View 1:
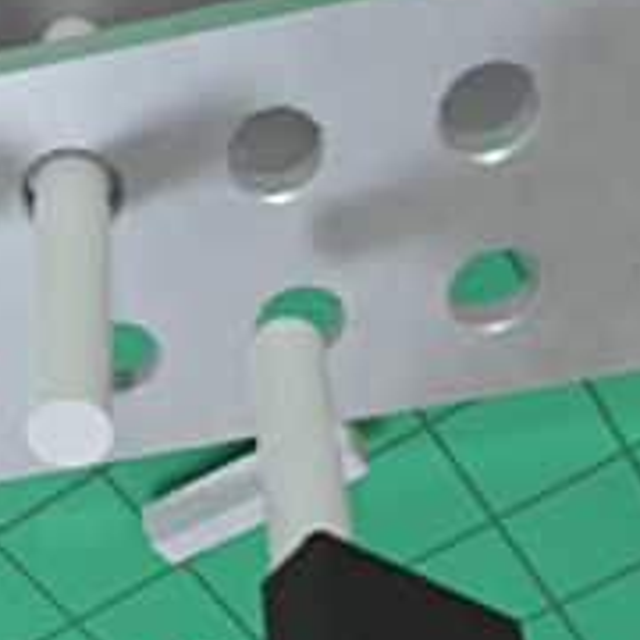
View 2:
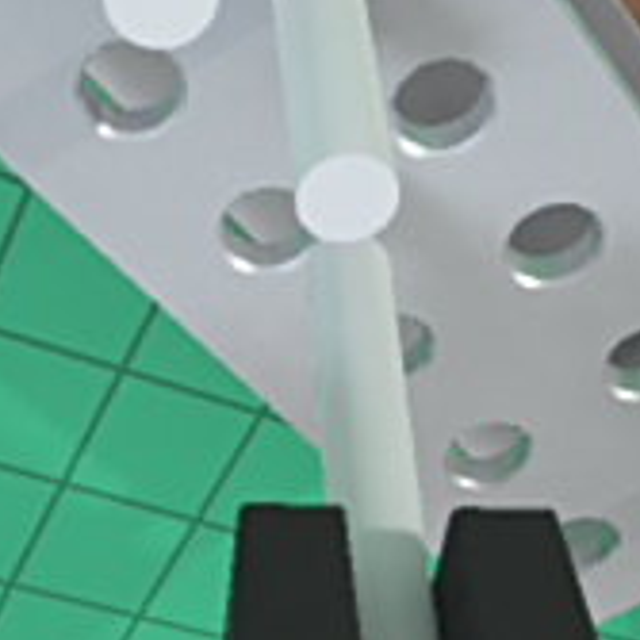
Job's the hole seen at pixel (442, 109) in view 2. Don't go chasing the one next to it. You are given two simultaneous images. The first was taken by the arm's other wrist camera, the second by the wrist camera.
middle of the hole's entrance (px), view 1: (277, 155)
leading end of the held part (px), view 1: (285, 345)
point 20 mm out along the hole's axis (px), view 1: (292, 267)
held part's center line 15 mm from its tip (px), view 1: (298, 442)
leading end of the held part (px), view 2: (347, 262)
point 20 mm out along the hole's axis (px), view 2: (469, 230)
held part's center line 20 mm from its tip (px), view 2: (362, 402)
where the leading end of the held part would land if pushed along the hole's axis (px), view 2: (333, 165)
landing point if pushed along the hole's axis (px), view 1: (274, 256)
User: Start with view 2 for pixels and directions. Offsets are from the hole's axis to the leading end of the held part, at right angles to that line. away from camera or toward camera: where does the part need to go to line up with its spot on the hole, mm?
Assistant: toward camera, 3.6 mm
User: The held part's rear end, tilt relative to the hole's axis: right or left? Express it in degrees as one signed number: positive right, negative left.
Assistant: -1
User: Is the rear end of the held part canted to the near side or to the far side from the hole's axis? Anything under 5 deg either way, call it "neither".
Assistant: neither
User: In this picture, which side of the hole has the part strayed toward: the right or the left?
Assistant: It has strayed toward the left.
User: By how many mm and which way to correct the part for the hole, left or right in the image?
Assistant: 11.9 mm right
